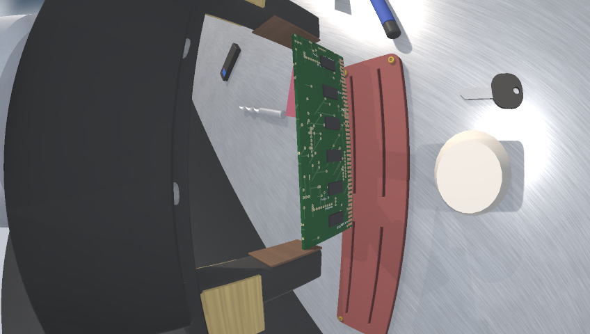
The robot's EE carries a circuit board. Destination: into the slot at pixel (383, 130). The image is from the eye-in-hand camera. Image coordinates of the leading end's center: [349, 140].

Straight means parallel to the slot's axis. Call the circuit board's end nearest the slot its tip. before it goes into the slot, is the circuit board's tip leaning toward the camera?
no
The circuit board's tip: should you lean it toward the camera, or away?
toward
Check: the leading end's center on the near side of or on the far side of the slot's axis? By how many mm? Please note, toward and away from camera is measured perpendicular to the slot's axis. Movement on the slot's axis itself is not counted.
Near side, 4.7 mm
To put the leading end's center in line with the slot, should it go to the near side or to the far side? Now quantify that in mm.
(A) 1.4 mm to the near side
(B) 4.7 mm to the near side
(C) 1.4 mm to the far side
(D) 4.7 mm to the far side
D
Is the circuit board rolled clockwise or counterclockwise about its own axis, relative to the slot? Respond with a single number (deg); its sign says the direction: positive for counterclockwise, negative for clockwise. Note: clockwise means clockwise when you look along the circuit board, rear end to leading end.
+1
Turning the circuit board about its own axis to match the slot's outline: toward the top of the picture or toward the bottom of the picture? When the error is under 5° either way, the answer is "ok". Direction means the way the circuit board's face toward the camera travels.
ok
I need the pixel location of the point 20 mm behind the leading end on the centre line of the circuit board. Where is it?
[324, 138]
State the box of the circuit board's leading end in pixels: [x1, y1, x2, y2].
[341, 61, 352, 222]
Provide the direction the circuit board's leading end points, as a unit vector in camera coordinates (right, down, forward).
[0.71, -0.07, 0.70]
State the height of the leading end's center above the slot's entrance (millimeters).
43.9 mm
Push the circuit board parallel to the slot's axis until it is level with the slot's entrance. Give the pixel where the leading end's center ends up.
[387, 144]
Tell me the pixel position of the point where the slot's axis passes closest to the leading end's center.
[343, 122]
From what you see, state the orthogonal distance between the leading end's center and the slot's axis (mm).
9.3 mm
